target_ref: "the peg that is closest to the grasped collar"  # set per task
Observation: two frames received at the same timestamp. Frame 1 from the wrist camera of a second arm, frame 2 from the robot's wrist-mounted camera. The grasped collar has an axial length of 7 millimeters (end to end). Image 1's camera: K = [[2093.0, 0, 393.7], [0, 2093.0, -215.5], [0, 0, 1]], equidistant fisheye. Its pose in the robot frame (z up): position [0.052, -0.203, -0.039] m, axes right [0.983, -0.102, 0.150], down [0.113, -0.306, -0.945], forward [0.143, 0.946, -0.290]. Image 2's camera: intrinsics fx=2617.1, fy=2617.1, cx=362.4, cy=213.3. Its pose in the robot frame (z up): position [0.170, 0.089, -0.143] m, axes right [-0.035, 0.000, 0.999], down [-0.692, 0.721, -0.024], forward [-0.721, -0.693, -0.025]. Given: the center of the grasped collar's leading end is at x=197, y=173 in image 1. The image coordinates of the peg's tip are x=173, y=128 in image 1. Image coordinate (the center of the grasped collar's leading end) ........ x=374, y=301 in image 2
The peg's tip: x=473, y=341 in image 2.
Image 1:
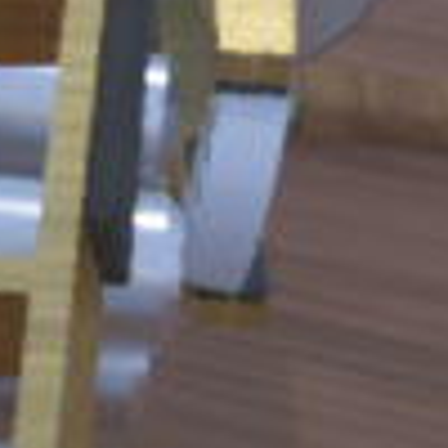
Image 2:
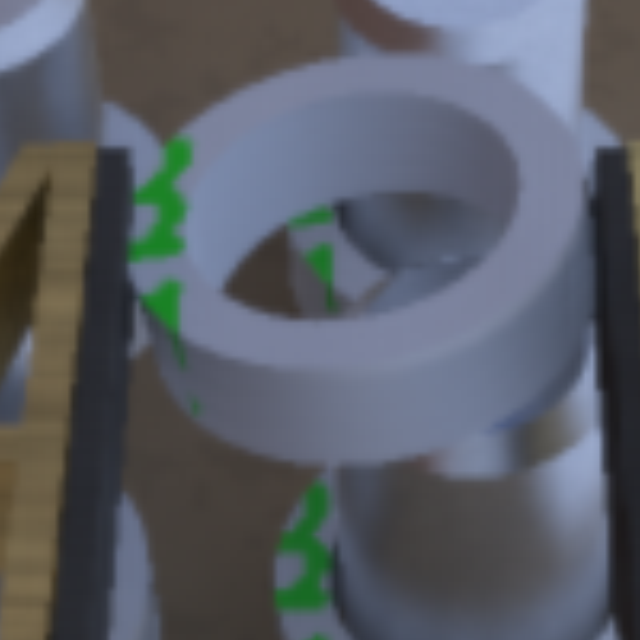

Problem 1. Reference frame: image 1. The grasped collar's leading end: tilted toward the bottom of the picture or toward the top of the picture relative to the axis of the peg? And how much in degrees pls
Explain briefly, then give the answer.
Leading end at x=197, y=173
10 mm back along its center line: x=286, y=195
If it were straight, that would be at x=288, y=181
The difference has a component of 13.8 px toward the bottom of the picture
At about 9.12 px/mm, that's 13.8 / 9.12 = 1.5 mm
Its rear end leans asin(1.5 / 10) = 9° that way, so its leading end points toward the top of the picture
Answer: Up, 9°
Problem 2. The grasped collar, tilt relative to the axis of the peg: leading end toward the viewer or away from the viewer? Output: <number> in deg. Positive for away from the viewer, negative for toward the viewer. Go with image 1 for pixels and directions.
0
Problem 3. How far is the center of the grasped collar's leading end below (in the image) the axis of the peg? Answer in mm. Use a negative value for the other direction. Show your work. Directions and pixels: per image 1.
Leading end at x=197, y=173, peg at x=173, y=128
Gap along the axis ≈ 3.2 mm
Pushed straight on, it lands at x=168, y=170
Its miss has a component of 42.7 px toward the bottom of the picture
Scale that way ≈ 9.22 px/mm
Offset = 42.7 / 9.22 = 4.6 mm
Answer: 4.6
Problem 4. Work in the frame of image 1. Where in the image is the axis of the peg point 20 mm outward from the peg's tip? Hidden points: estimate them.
x=356, y=145
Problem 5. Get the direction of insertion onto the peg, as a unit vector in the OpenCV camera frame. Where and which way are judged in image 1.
[-0.98, -0.11, -0.14]
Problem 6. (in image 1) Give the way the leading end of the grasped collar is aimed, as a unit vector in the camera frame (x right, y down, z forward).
[-0.96, -0.26, -0.11]
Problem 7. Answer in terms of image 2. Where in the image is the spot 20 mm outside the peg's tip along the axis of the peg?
x=471, y=66
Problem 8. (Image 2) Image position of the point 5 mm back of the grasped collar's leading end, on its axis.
x=358, y=231
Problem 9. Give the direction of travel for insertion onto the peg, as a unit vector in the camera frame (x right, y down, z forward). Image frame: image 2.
[0.03, 0.69, 0.72]
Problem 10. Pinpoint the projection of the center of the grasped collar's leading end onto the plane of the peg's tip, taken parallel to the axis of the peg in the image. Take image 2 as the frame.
x=376, y=341
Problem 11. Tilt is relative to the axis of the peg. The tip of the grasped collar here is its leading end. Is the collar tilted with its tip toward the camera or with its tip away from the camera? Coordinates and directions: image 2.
It's tilted 4° with its tip toward the camera.
